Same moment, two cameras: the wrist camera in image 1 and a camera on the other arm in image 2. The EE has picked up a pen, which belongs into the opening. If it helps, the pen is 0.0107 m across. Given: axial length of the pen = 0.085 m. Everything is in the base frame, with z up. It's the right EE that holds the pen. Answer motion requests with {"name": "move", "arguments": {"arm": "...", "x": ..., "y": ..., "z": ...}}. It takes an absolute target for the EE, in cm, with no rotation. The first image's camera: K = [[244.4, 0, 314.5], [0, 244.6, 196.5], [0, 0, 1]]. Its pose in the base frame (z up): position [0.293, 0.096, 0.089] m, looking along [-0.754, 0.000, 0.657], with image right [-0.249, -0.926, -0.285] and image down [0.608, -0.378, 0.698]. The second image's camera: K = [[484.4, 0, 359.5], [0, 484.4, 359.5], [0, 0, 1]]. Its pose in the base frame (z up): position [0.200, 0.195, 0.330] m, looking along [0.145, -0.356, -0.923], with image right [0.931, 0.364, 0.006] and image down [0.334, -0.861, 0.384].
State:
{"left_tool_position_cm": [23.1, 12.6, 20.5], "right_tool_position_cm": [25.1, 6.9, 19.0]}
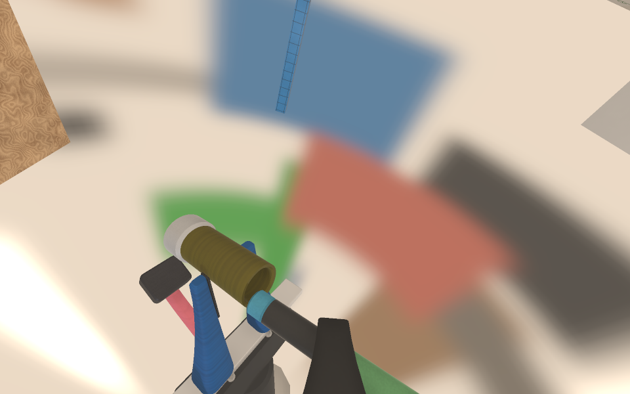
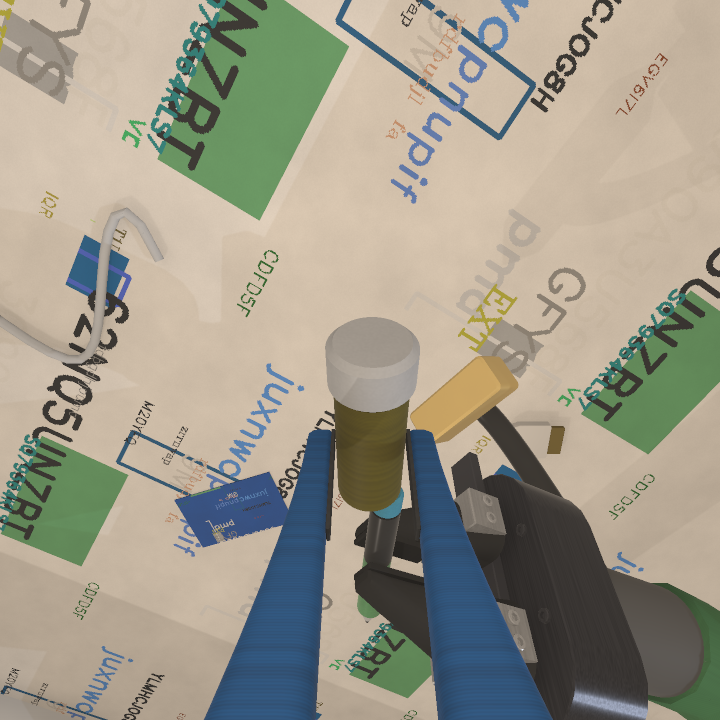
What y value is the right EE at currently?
6.9 cm

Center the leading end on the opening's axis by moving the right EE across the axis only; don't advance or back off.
{"name": "move", "arguments": {"arm": "right", "x": 24.5, "y": 6.7, "z": 18.9}}
